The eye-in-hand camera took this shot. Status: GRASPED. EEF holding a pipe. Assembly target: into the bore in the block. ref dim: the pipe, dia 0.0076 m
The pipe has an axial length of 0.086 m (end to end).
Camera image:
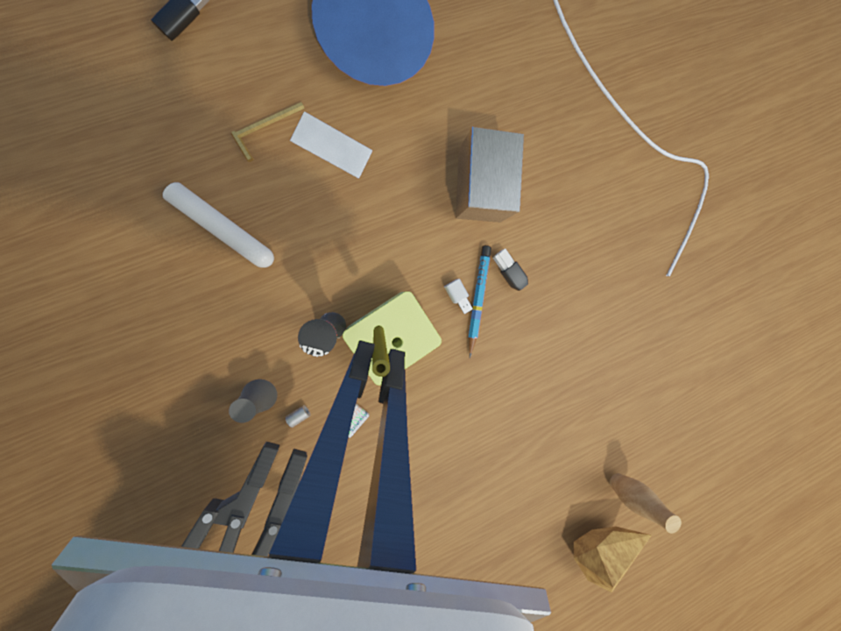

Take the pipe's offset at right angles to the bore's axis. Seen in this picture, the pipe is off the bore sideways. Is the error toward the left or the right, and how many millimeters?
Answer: Toward the left, 14.2 mm

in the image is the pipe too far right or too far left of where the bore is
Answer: too far left

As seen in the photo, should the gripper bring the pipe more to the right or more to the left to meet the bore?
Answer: It should bring it more to the right.

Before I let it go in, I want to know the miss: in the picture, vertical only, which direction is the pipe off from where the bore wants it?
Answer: Up

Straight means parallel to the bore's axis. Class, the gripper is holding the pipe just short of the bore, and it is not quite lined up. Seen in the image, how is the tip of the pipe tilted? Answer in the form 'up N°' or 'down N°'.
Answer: up 4°

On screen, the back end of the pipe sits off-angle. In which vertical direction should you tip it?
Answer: Up
